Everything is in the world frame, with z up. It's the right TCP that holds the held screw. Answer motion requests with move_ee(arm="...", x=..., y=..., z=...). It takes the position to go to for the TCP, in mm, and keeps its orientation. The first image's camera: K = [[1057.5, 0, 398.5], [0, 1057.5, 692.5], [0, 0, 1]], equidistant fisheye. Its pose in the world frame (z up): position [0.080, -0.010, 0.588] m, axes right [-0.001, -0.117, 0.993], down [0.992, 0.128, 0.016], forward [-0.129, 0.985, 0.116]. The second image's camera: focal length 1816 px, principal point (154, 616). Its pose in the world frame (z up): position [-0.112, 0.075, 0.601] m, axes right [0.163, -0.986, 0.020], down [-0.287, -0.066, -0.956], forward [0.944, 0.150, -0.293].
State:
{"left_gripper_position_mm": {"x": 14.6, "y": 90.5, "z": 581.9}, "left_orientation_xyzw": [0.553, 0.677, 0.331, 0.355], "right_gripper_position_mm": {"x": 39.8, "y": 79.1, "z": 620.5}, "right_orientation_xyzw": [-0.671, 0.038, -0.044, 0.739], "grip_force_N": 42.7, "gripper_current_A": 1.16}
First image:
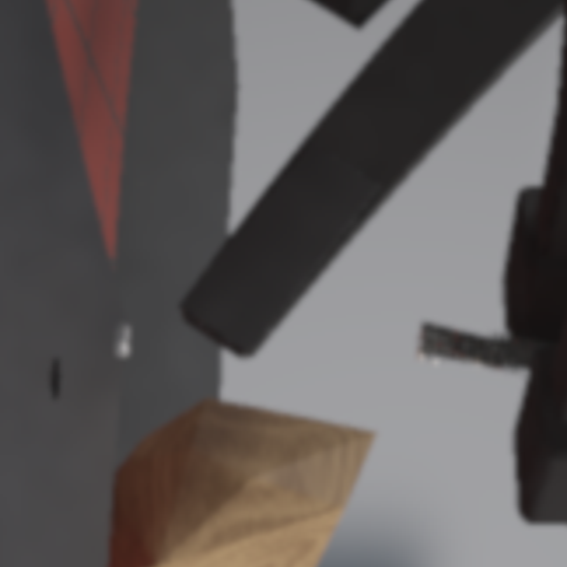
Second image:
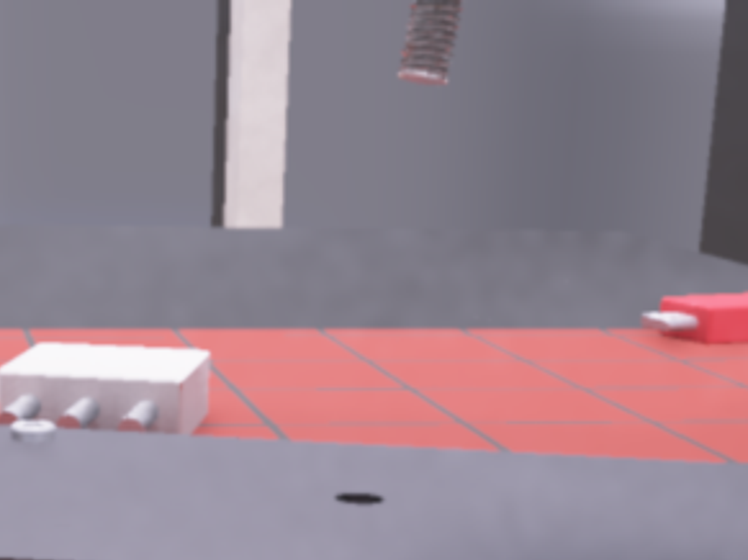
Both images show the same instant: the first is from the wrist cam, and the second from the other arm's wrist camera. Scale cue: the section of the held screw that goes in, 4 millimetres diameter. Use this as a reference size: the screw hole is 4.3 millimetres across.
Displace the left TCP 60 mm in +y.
move_ee(arm="left", x=14.6, y=150.5, z=581.9)
